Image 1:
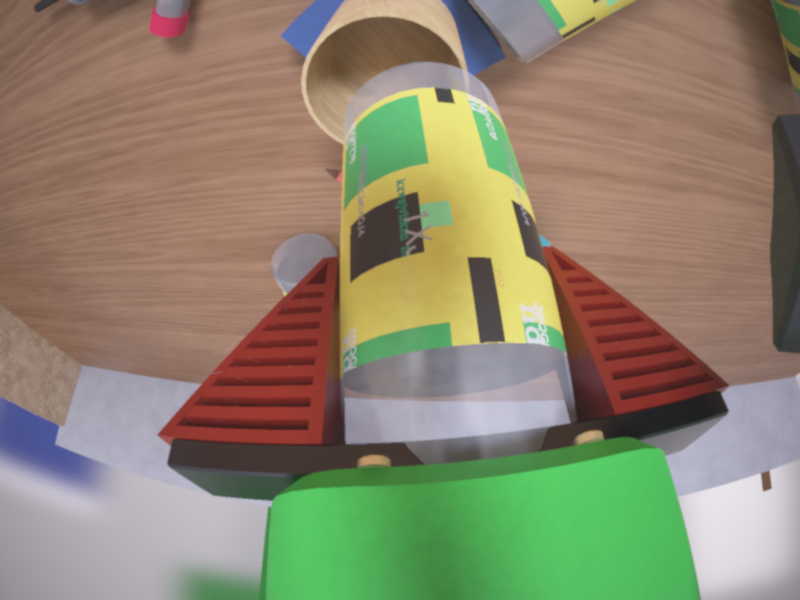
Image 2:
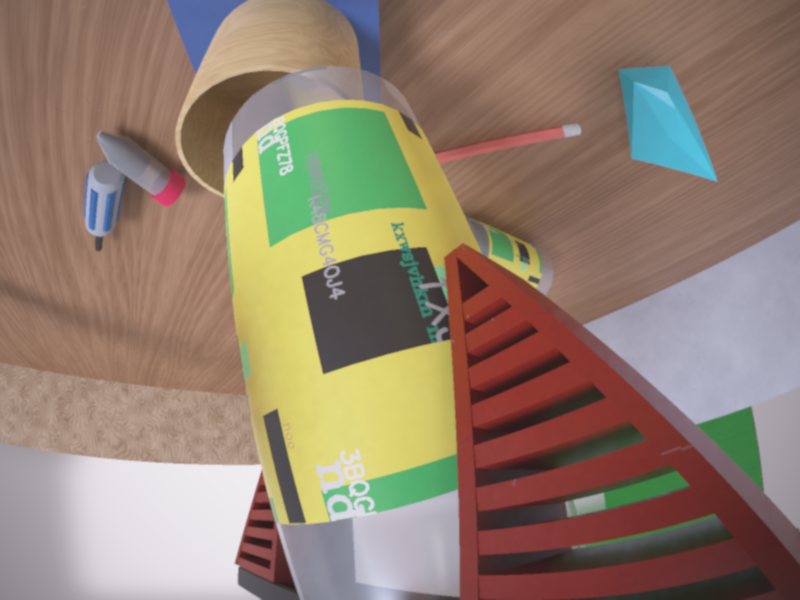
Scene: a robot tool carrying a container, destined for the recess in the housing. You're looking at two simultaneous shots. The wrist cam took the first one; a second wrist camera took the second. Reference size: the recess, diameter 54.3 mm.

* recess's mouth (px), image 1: [384, 90]
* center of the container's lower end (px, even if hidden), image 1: [421, 122]
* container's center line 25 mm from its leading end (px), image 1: [429, 175]
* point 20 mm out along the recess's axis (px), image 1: [379, 119]
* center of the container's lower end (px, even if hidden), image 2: [320, 144]
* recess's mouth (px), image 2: [270, 147]
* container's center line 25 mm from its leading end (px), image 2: [338, 214]
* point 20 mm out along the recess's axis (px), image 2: [264, 200]
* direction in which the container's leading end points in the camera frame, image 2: [-0.28, -0.88, 0.38]
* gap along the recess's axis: 5.8 mm
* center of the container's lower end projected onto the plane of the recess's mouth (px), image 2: [320, 130]
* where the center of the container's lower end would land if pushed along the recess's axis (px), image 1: [421, 114]
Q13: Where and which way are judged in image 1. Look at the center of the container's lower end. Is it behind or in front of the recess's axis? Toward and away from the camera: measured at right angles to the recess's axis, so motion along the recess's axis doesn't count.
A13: behind
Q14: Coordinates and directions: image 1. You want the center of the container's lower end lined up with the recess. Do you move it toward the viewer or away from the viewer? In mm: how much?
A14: 8.8 mm toward
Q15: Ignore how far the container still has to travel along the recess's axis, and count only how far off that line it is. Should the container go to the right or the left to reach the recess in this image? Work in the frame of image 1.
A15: The left
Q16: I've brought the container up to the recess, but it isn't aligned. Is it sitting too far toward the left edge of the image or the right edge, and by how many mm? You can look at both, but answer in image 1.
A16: The right edge, 13.4 mm
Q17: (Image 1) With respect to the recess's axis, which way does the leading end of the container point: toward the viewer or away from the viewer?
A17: toward
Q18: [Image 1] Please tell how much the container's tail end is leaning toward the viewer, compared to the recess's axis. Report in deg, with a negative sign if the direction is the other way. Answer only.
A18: -7.4
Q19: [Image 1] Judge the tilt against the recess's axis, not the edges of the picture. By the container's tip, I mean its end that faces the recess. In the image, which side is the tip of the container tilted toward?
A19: Left
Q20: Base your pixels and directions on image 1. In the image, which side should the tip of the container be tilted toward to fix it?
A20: Right
